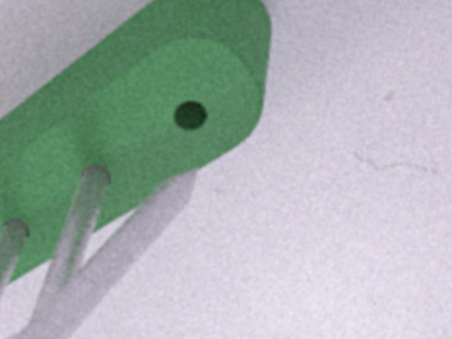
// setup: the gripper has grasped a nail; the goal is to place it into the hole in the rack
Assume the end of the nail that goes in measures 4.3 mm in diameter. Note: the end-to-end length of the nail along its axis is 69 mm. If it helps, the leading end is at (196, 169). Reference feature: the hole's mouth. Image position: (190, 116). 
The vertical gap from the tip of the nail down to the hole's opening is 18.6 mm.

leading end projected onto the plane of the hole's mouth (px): (209, 102)
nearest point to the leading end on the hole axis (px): (174, 183)
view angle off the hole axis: 27 degrees
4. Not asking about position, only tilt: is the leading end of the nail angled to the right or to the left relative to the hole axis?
right
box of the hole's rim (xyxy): [173, 100, 207, 131]
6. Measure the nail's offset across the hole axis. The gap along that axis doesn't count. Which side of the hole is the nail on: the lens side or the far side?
the lens side
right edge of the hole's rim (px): (207, 118)
